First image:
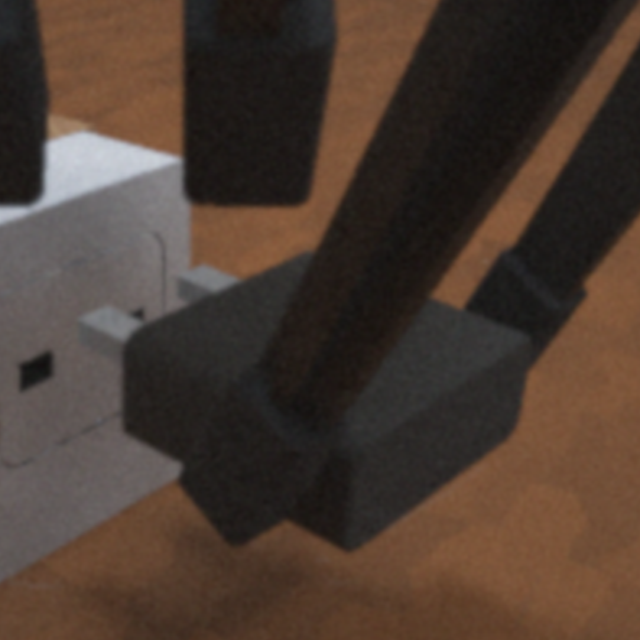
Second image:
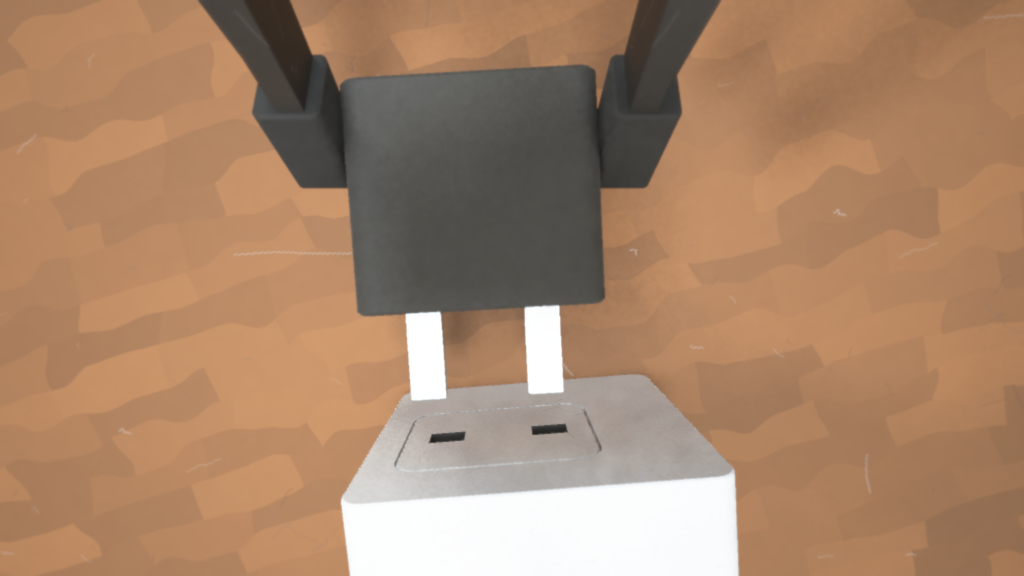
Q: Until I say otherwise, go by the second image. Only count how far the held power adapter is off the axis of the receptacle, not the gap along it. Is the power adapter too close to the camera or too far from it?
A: Too close
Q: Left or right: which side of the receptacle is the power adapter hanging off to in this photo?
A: left
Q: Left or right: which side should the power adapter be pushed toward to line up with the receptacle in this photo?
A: right
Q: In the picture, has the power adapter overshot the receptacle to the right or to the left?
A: It has overshot to the left.
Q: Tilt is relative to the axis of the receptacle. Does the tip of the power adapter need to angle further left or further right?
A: Further right
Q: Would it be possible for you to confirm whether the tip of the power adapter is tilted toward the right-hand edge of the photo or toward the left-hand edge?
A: It is tilted toward the left-hand edge.
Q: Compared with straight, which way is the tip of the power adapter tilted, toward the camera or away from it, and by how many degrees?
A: Toward the camera, 2°
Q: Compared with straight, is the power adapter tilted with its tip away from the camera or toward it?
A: It's tilted with its tip toward the camera.
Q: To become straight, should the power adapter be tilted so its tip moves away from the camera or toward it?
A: It should be tilted so its tip moves away from the camera.
